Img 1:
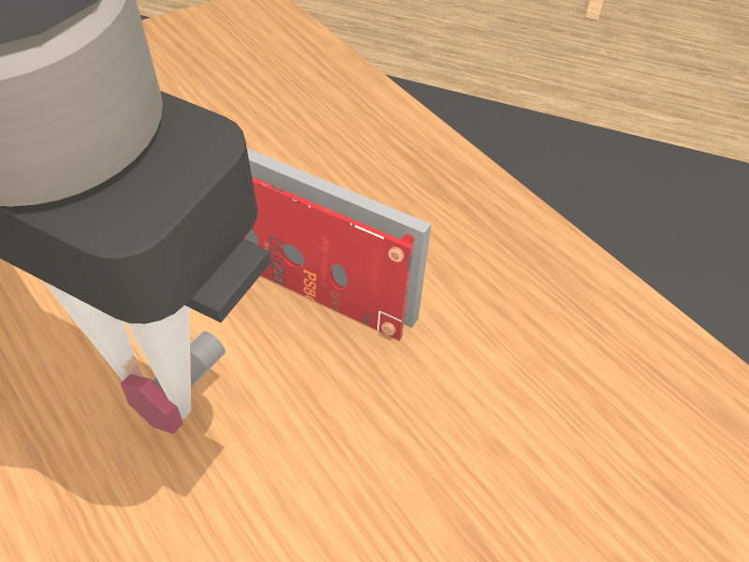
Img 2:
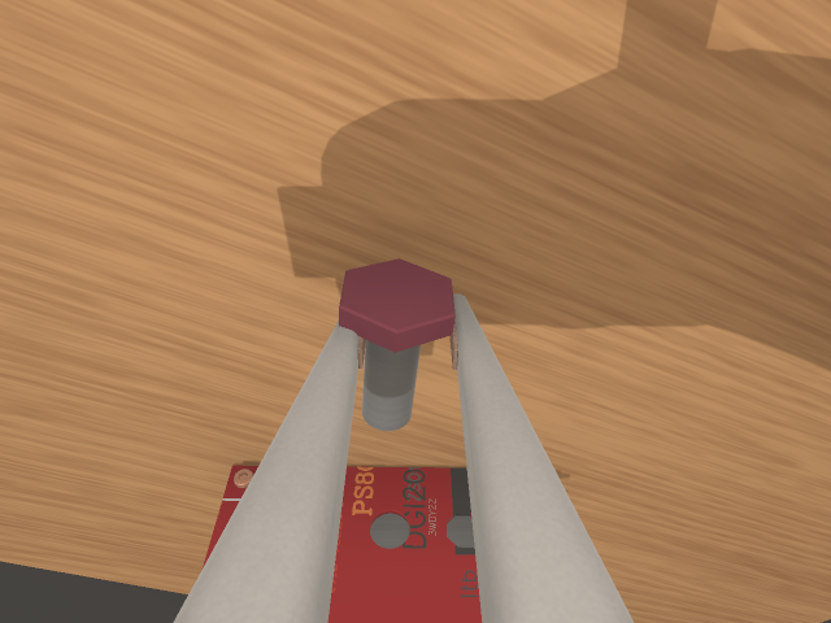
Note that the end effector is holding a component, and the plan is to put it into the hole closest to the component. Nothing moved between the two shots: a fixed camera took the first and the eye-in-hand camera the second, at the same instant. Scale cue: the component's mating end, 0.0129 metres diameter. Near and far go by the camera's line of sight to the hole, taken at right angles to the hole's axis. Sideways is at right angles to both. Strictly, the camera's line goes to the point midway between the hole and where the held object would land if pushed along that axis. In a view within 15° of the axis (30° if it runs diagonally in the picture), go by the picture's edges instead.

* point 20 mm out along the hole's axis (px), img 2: (389, 496)

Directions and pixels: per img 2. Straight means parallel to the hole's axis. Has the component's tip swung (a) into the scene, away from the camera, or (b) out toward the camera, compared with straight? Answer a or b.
b

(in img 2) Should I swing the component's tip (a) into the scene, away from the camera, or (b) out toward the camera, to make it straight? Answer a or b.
a
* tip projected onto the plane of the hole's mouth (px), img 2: (389, 522)
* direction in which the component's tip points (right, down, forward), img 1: [0.56, -0.62, 0.54]
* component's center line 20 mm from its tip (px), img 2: (392, 353)
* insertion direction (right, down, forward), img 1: [0.49, -0.61, 0.62]
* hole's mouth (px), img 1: (291, 256)
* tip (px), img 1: (213, 343)
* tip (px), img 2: (386, 411)

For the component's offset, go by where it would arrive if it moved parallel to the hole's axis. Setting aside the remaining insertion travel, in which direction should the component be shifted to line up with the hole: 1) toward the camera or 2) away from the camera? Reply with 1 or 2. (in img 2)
1

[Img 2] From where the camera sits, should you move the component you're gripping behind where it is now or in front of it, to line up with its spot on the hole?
In front
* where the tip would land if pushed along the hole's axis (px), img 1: (292, 259)
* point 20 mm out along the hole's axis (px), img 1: (266, 283)
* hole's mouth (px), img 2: (389, 528)
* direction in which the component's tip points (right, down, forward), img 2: [-0.09, 0.80, 0.59]
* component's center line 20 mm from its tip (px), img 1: (179, 376)

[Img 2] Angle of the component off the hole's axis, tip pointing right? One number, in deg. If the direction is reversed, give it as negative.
-5

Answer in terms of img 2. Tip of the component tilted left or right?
Left

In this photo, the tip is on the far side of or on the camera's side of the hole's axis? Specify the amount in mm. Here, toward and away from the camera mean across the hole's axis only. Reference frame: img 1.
1.7 mm to the far side

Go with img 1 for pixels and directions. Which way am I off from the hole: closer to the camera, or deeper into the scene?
Deeper into the scene.

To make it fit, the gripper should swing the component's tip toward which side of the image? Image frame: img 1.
Left

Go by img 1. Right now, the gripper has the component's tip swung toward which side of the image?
Right
